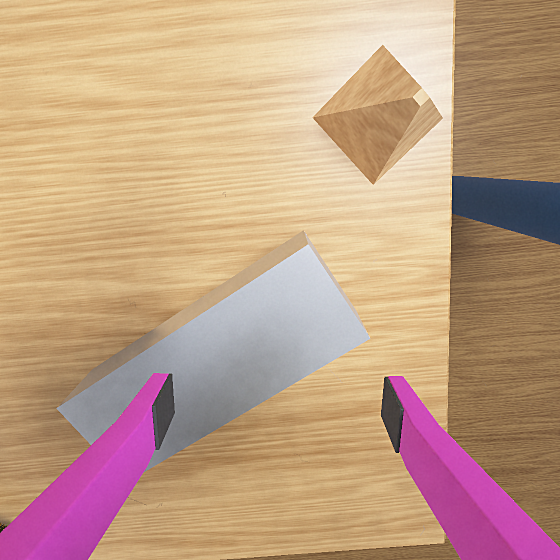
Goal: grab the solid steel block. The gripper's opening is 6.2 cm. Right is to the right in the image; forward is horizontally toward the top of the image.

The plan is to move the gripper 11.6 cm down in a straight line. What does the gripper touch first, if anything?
The solid steel block
